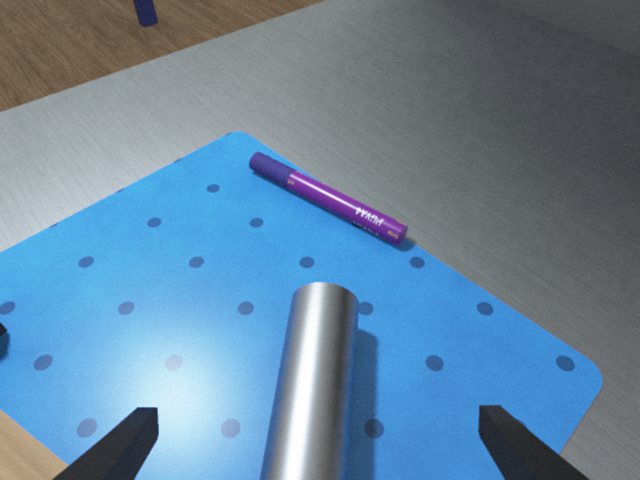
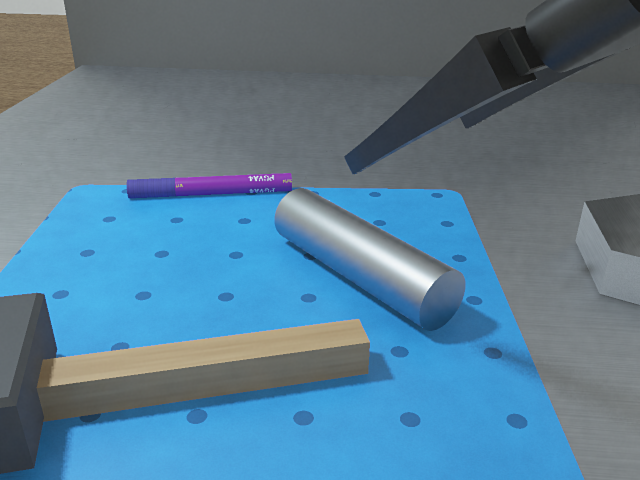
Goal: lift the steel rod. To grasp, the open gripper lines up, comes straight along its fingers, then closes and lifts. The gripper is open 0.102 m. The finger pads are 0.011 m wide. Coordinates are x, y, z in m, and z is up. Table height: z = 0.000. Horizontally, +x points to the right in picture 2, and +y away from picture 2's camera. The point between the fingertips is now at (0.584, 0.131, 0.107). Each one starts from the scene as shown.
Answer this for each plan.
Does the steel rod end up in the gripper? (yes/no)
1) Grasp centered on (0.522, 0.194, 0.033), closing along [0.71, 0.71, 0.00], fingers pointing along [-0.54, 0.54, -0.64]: no
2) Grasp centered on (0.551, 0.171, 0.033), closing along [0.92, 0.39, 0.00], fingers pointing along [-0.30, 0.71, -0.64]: no
